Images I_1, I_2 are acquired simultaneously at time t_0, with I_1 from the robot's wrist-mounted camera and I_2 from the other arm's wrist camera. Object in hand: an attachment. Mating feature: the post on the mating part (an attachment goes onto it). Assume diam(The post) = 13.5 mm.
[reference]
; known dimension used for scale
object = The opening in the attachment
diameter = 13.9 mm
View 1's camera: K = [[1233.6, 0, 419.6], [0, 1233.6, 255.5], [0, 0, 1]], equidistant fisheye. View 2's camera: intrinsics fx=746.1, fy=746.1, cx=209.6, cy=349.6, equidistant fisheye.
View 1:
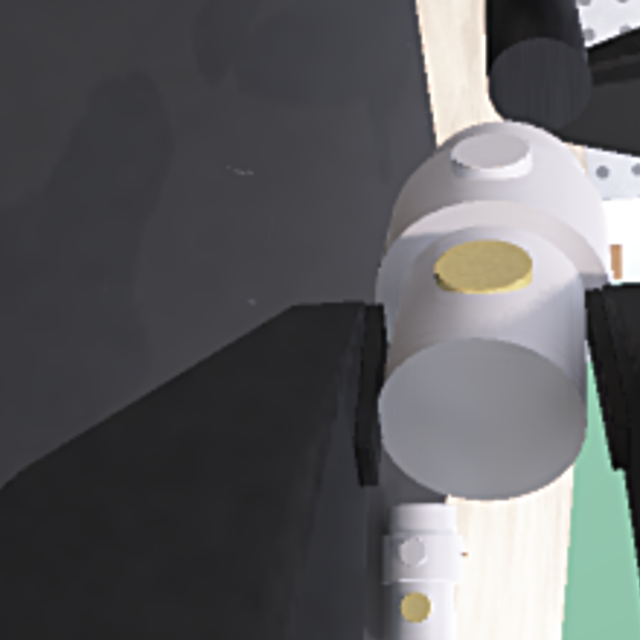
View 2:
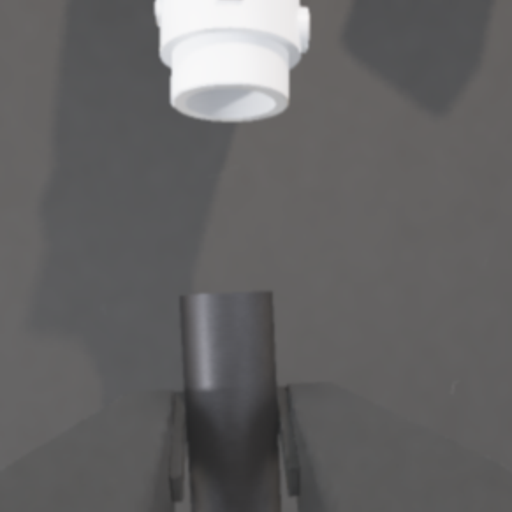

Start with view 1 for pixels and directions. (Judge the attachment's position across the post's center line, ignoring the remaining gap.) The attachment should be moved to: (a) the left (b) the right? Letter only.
b
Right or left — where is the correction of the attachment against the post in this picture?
Right
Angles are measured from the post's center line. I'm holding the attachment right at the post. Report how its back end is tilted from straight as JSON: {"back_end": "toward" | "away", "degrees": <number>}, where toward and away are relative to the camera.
{"back_end": "toward", "degrees": 4}
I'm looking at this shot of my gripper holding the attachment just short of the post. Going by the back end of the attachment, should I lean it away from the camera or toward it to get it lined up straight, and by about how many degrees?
Away from the camera, 4°
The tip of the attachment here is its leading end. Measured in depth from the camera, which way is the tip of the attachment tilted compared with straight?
Away from the camera
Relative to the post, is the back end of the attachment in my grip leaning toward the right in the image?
No
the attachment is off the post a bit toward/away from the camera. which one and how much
toward, 2.3 mm
